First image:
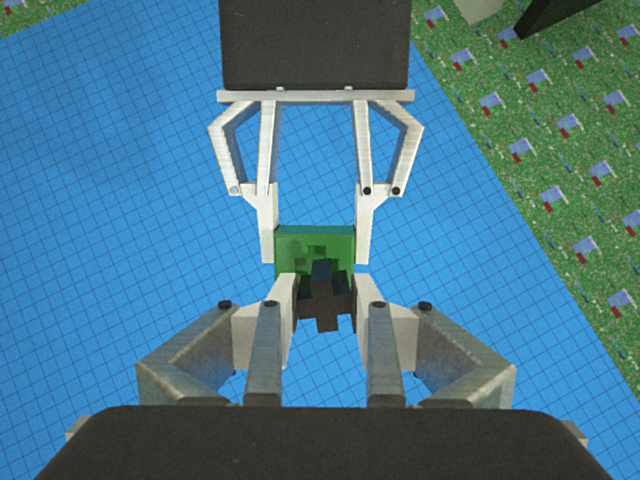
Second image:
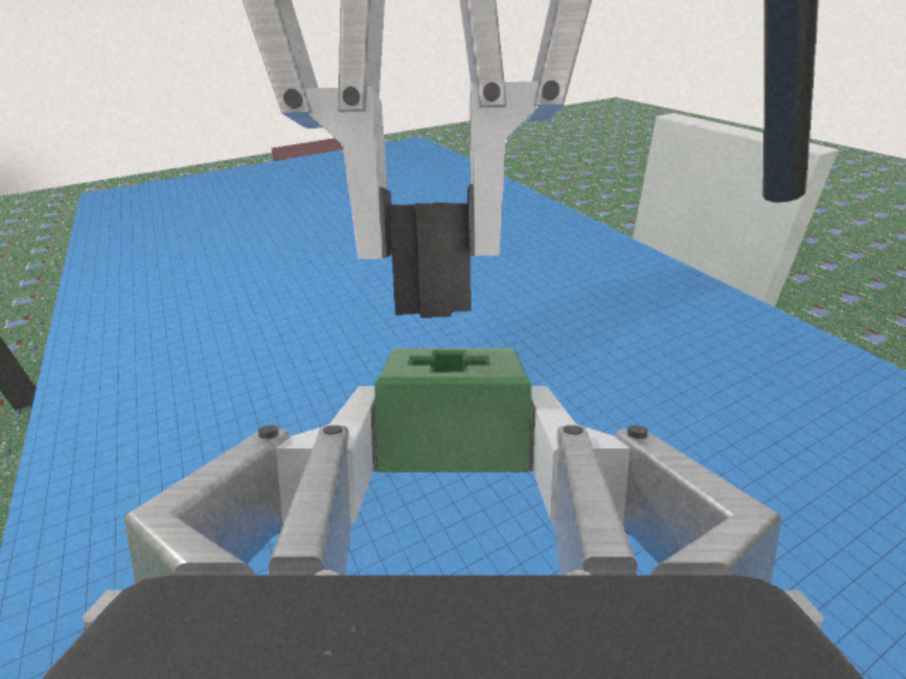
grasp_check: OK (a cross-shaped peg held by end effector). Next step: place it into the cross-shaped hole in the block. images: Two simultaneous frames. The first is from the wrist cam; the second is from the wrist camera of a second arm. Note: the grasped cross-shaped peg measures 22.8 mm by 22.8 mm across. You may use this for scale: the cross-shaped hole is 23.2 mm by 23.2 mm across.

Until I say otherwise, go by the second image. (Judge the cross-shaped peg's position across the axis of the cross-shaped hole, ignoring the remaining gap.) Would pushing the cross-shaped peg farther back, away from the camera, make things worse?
Yes
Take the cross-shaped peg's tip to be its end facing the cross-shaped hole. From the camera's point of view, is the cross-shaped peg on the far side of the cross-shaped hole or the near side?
The far side
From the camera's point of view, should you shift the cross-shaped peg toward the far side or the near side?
The near side
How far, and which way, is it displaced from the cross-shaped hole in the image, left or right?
5.1 mm left
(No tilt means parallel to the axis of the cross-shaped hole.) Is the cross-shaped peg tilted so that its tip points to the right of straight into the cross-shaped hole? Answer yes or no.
yes
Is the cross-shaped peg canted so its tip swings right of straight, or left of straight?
Right
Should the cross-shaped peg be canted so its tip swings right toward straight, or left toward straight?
Left
